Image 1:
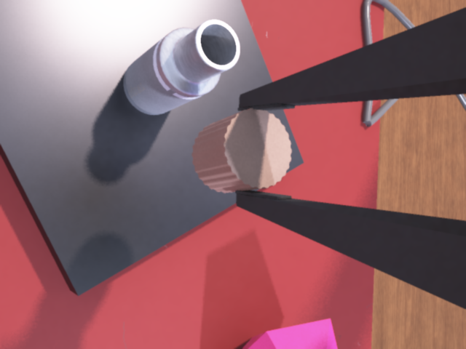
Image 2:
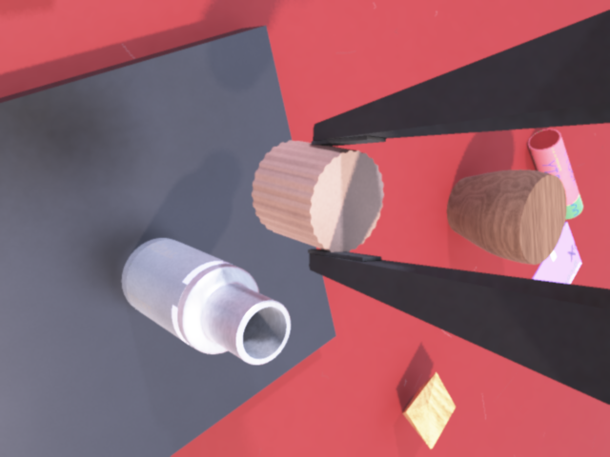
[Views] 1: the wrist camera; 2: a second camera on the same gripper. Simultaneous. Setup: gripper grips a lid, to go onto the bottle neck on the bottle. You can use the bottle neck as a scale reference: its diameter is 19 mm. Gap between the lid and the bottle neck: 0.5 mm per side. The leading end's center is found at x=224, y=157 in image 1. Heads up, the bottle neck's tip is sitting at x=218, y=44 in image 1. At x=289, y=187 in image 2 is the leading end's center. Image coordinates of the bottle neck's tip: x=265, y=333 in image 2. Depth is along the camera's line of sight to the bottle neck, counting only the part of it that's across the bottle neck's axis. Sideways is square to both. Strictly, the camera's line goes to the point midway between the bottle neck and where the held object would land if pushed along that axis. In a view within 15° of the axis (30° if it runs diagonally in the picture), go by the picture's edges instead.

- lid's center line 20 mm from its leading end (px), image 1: x=255, y=149
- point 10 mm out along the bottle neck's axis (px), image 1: x=233, y=35
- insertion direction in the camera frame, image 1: [-0.53, 0.07, 0.84]
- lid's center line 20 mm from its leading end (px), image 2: x=342, y=201
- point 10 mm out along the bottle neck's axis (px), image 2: x=287, y=345
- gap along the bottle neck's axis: 2.5 mm
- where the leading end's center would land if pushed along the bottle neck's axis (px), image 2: x=284, y=186
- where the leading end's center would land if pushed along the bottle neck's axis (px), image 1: x=220, y=157

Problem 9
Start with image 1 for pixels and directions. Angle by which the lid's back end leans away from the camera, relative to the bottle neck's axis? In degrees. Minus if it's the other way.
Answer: -0.8

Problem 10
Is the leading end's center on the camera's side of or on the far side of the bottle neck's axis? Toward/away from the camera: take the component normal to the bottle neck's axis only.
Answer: camera's side

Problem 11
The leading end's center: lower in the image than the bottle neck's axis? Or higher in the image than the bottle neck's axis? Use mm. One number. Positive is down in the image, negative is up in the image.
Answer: 37.9

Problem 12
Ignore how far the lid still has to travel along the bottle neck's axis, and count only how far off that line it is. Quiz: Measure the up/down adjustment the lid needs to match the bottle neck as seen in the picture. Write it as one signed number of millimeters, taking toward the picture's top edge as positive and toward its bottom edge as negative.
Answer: +37.9 mm

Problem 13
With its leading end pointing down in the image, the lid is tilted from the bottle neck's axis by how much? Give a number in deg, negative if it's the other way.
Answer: 2.1

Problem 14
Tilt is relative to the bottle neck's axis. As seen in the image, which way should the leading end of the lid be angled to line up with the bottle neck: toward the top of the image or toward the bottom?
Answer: top
